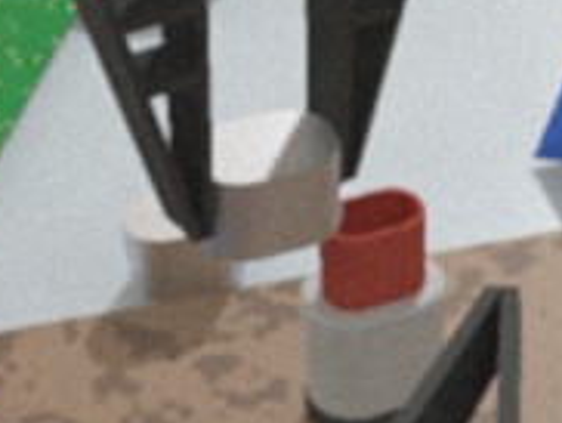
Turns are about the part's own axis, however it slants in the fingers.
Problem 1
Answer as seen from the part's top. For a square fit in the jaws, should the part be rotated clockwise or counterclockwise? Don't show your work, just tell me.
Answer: counterclockwise
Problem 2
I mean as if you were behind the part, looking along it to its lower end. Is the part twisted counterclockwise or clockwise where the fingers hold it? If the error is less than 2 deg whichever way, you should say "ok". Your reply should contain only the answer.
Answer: clockwise
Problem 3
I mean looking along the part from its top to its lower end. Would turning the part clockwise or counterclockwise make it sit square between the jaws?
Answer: counterclockwise
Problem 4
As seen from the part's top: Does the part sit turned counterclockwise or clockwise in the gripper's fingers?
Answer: clockwise
